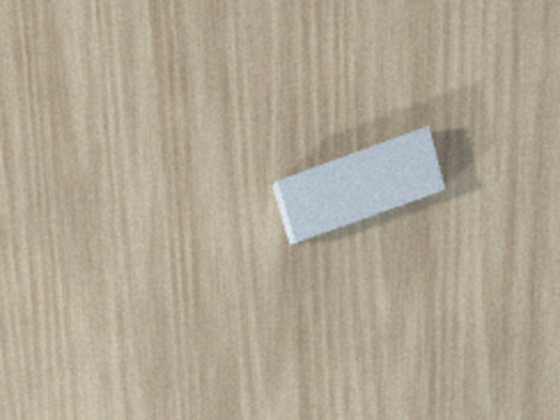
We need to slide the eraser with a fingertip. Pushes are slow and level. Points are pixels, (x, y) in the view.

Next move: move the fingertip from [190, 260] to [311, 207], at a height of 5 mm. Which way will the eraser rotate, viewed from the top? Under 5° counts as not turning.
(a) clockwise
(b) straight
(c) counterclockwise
b

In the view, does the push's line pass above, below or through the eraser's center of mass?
Through it

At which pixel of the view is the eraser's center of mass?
[356, 187]
